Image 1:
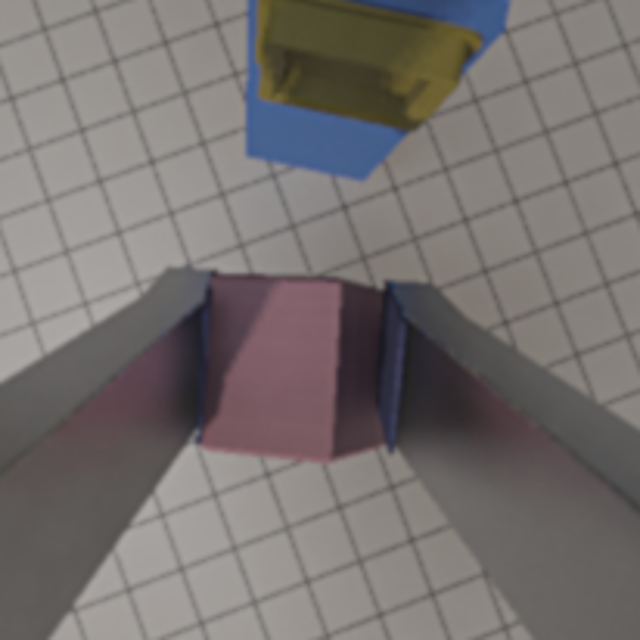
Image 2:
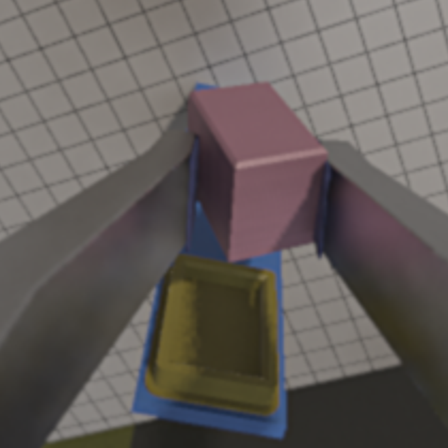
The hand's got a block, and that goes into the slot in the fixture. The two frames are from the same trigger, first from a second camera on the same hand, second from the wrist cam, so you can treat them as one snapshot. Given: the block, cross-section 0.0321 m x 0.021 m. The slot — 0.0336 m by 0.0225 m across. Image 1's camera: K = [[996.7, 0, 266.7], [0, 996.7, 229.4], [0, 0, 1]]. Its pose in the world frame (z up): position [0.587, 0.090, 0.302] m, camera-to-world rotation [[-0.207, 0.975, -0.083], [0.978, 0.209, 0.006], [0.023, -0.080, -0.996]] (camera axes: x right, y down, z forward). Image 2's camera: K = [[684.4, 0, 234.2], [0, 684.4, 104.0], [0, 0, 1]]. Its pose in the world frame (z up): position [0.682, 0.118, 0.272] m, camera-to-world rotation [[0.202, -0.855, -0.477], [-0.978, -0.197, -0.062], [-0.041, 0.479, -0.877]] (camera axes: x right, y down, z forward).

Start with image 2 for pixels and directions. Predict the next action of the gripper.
Tilt the block's rear end 8.1° right and 2.7° farther from the camera, pivoting on its leading end. Roll it 23.1° clockwise, as seen from its rear end. Move the block 0.9 mm right and 3.6 mm closer to the camera. Then slide it straight in.
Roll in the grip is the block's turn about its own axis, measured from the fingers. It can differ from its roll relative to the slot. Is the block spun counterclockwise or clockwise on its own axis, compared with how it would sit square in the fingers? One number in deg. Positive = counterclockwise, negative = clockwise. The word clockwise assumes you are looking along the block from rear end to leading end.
22.1
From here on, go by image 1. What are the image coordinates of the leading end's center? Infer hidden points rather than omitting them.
(309, 282)
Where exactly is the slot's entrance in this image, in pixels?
(347, 92)
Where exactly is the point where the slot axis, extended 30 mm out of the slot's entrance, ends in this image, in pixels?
(310, 271)
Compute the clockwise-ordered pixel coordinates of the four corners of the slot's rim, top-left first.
(284, 51), (434, 83), (399, 125), (277, 99)
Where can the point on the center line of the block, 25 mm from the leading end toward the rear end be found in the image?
(300, 436)
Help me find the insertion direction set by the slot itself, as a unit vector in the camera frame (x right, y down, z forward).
[0.21, -0.97, 0.08]
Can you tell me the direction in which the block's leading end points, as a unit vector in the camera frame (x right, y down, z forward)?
[0.06, -0.99, 0.11]
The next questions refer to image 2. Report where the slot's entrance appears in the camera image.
(222, 314)
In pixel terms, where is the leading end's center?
(246, 211)
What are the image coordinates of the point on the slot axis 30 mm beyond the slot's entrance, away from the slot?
(246, 226)
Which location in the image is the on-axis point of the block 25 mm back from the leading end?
(253, 125)
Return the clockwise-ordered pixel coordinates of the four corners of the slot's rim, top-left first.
(186, 262), (264, 277), (263, 374), (172, 358)
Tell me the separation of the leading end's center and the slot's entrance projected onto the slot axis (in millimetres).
31.5 mm
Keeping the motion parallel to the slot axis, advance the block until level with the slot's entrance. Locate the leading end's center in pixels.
(221, 303)
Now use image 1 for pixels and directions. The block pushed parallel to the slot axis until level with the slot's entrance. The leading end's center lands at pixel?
(347, 97)
